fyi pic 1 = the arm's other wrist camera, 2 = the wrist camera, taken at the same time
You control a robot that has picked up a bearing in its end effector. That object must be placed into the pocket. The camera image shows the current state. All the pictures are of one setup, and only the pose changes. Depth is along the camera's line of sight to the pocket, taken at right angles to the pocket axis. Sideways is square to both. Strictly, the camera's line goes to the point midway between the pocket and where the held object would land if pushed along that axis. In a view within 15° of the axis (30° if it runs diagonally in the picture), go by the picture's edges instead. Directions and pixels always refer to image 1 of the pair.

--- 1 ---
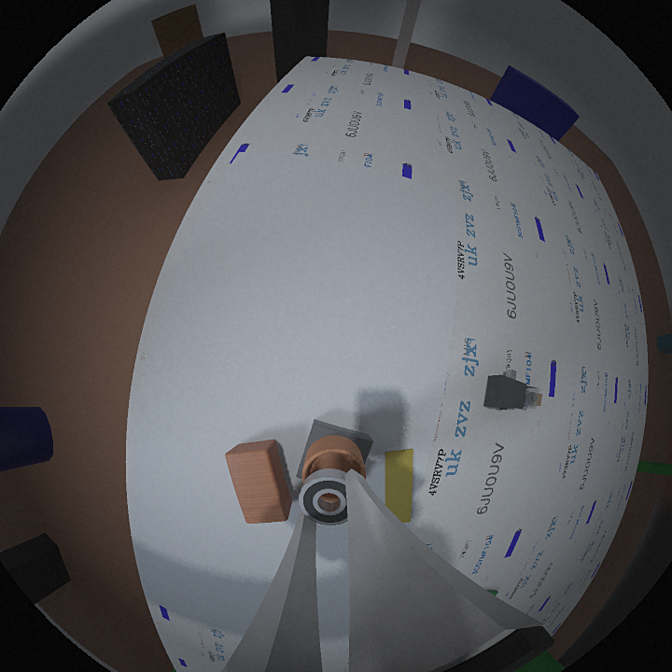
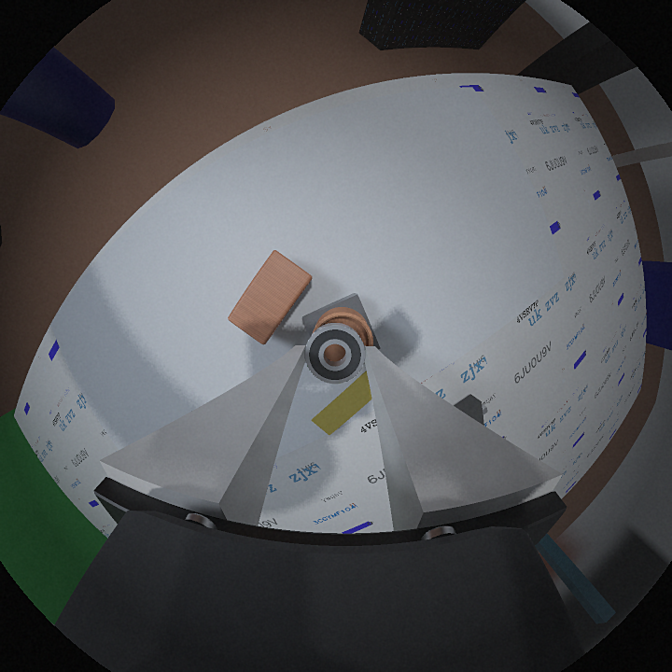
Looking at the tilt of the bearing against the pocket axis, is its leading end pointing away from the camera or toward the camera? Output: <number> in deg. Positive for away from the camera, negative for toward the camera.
4.0

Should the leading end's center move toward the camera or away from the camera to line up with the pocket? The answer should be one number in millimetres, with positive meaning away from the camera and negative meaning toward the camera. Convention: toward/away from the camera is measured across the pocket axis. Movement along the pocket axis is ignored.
-3

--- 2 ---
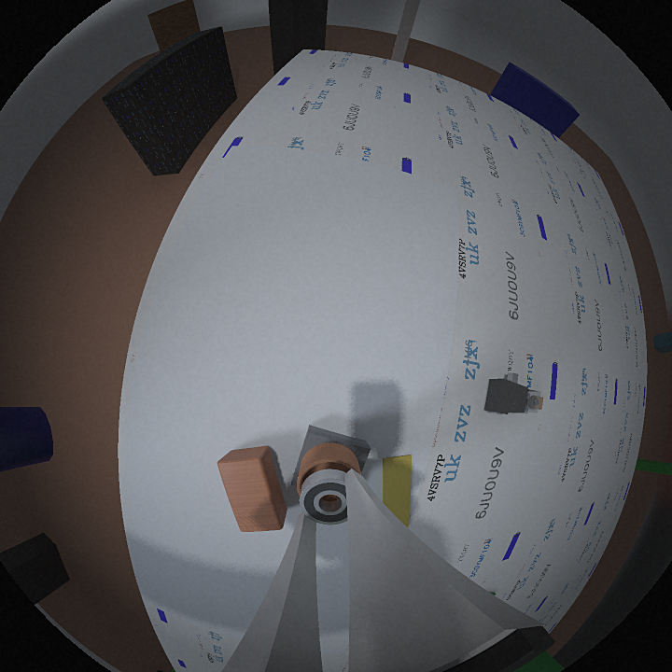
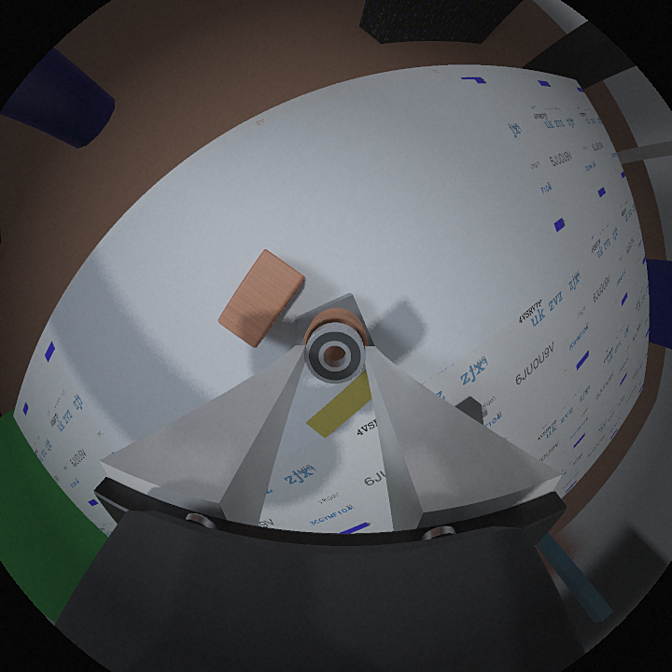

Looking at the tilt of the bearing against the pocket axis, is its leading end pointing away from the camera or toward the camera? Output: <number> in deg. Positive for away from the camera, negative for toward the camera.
0.0

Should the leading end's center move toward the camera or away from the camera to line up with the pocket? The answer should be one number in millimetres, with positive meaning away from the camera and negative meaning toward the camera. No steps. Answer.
0

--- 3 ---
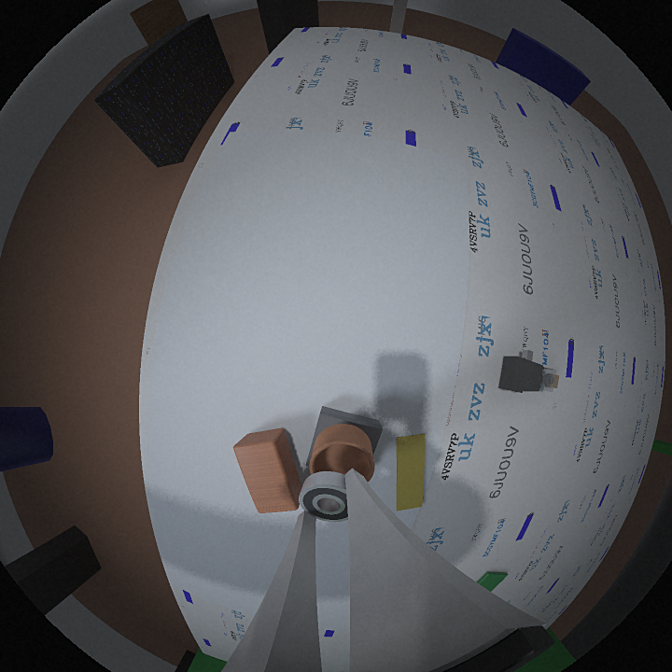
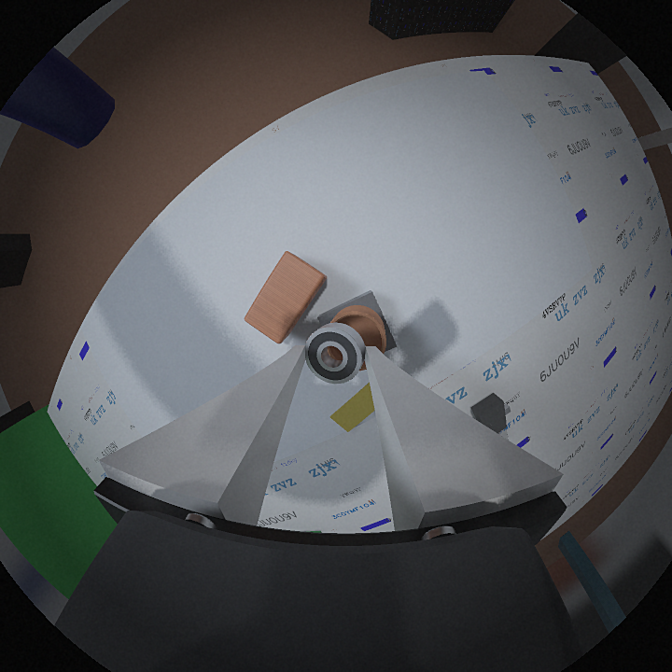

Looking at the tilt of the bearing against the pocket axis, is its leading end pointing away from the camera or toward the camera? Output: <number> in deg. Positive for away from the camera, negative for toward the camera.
-8.0

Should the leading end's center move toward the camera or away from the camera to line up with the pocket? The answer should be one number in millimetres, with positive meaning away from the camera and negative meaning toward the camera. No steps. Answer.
-7

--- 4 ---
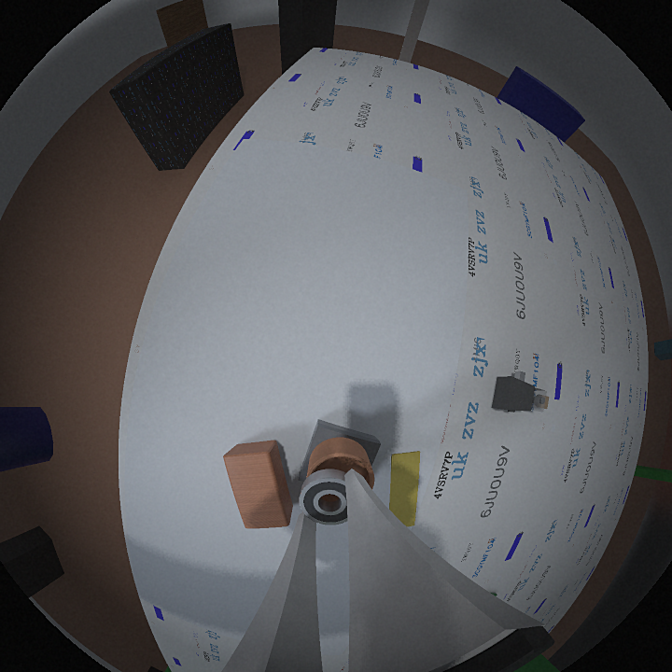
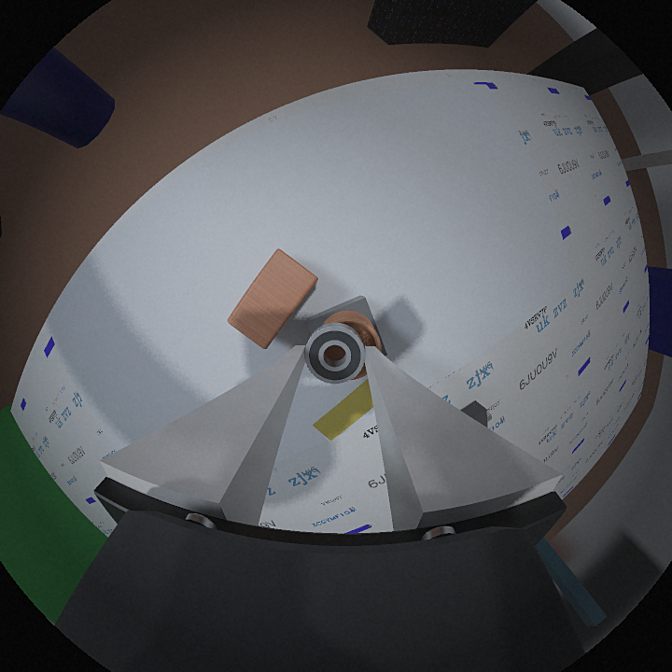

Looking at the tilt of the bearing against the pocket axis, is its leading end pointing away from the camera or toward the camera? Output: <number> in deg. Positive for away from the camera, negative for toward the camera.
1.8

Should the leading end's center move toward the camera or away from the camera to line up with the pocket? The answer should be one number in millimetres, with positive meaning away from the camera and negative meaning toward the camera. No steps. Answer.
-5

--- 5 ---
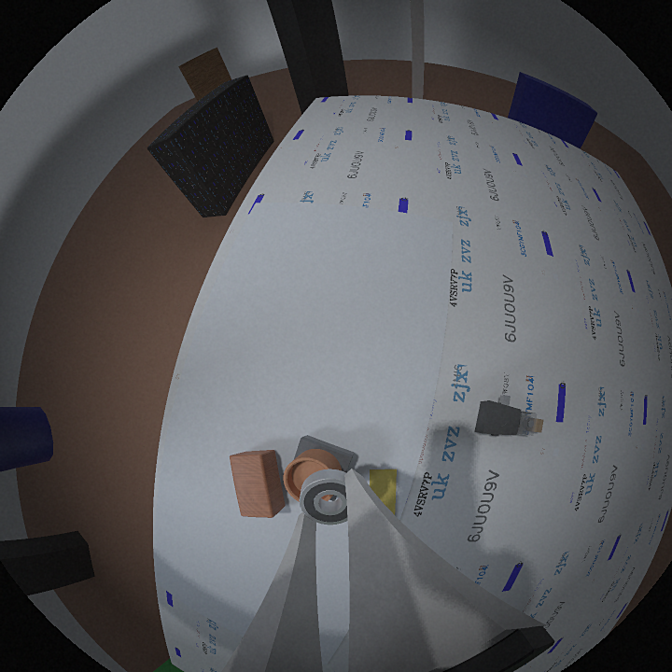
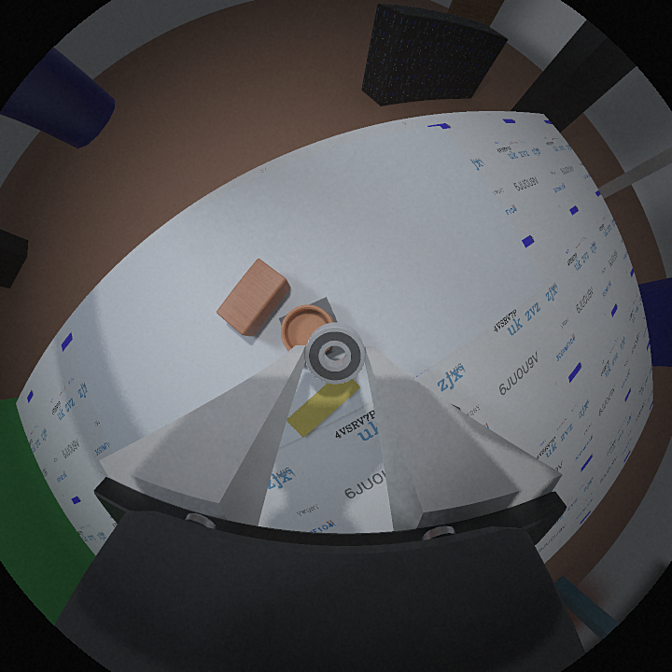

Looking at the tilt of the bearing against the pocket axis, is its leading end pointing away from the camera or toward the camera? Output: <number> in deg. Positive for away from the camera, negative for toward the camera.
-0.6

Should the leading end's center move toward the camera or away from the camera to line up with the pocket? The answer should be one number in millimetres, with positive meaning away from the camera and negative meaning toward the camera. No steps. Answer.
19

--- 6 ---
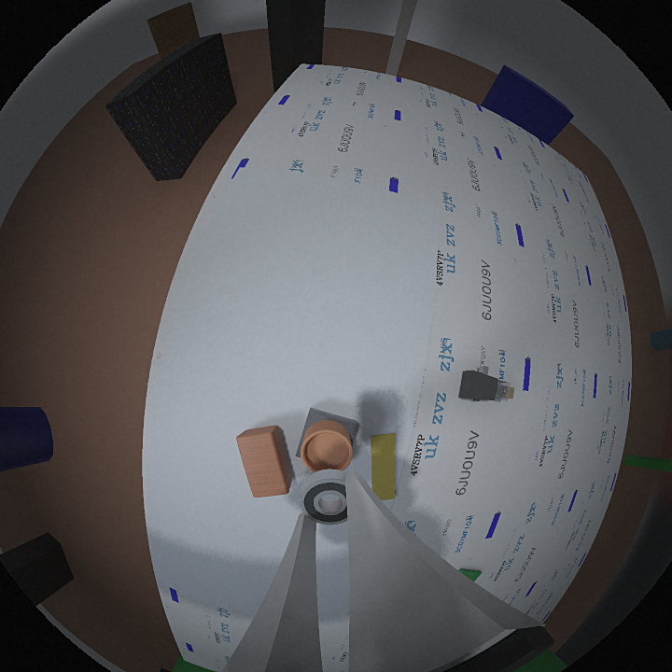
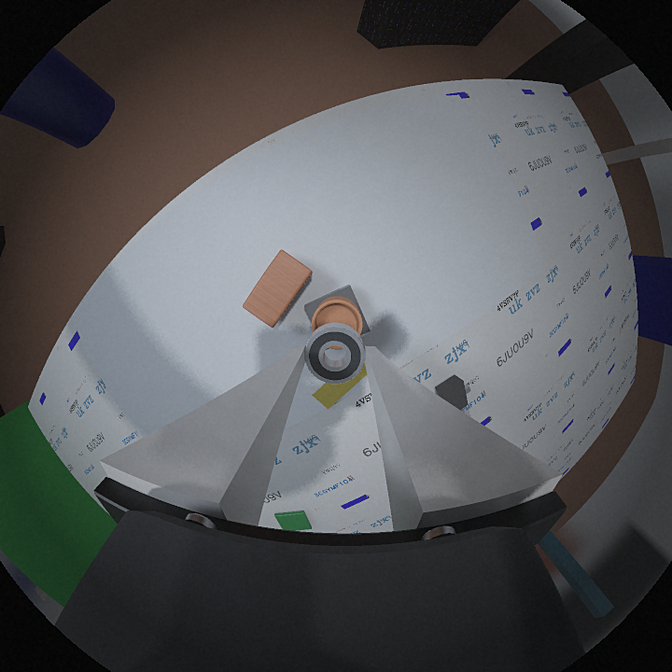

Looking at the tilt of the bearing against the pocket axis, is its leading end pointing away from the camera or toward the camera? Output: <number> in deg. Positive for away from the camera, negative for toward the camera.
0.0

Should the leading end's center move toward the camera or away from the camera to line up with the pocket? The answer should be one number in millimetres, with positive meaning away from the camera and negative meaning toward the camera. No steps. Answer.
-2
